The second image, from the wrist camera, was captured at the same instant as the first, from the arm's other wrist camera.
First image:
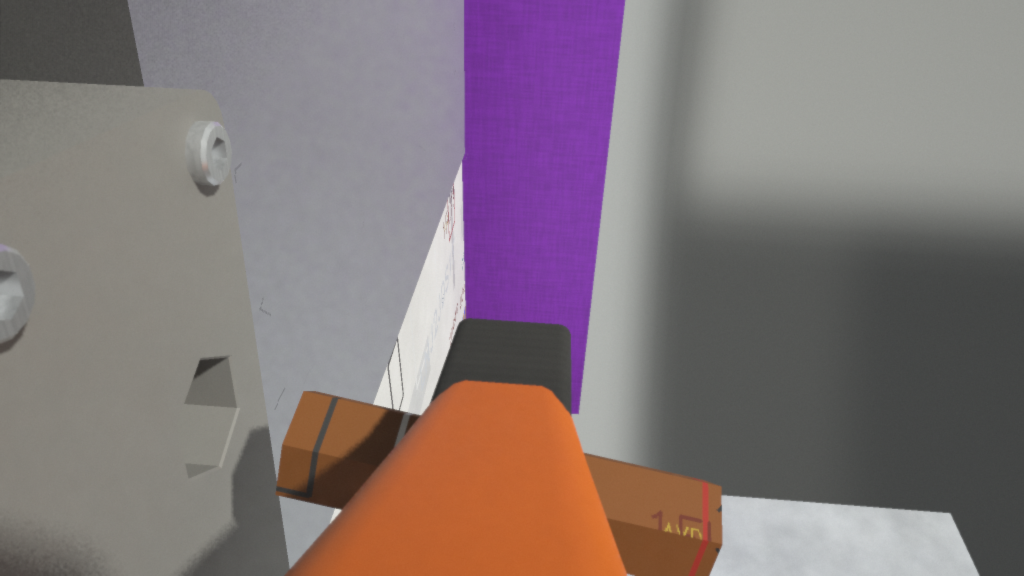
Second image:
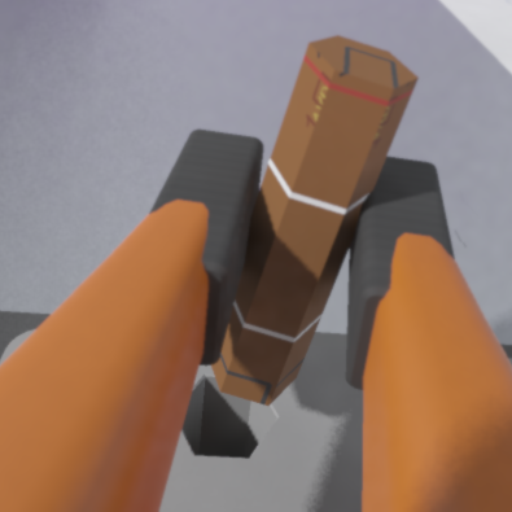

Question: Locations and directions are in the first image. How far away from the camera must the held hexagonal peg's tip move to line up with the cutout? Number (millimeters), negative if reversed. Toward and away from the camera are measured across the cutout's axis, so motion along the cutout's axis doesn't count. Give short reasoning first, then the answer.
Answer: The first image: leading end at (296, 440), cutout at (211, 415)
The second image: leading end at (251, 364), cutout at (226, 413)
Let g be the gap along the axis, d the offset away from the first image's camera, and s the offset downward in the first image
s ≈ 1.8 mm
In the first image it looks 8.5 mm out along the axis: 0.91 g + 0.41 d - 0.01 s = 8.5
In the second image it looks 2.5 mm across the axis (right is positive): 0.63 d + 0.77 s = 2.5
Solving: g = 8.6 mm, d = 1.8 mm
So: -1.8
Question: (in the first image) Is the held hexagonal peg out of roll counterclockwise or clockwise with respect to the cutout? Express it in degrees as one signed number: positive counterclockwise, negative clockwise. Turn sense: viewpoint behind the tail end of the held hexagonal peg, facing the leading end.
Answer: -6
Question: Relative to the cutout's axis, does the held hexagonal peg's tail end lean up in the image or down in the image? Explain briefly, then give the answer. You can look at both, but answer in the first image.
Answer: Leading end at (296, 440)
30 mm back along its center line: (579, 504)
If it were straight, that would be at (588, 463)
The difference has a component of 43.6 px down in the image
At about 10.08 px/mm, that's 43.6 / 10.08 = 4.3 mm
Its tail end leans asin(4.3 / 30) = 8° that way, so its leading end points up in the image
So: down
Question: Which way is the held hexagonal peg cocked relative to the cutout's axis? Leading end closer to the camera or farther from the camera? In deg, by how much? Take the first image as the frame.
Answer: closer, 7°
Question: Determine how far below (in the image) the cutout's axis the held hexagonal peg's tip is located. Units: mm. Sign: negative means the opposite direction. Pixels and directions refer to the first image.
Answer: 1.8
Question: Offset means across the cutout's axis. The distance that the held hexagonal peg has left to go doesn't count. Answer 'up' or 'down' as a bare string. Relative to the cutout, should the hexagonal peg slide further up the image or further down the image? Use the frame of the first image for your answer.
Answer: up
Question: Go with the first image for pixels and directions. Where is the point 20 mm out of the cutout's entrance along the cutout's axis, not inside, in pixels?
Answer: (405, 430)
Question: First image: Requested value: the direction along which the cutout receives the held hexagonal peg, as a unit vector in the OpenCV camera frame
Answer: [-1.00, -0.06, 0.05]
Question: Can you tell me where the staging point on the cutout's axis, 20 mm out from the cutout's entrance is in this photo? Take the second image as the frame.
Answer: (238, 291)
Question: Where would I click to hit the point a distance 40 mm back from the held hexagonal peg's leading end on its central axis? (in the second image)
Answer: (353, 87)
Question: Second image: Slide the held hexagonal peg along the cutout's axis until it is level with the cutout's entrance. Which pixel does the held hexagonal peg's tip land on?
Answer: (245, 413)
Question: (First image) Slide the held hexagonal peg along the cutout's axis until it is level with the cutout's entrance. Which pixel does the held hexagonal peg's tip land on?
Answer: (215, 434)
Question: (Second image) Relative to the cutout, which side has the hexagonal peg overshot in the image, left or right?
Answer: Right
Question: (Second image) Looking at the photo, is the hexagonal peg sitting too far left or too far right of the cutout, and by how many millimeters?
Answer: Too far right, 2.5 mm
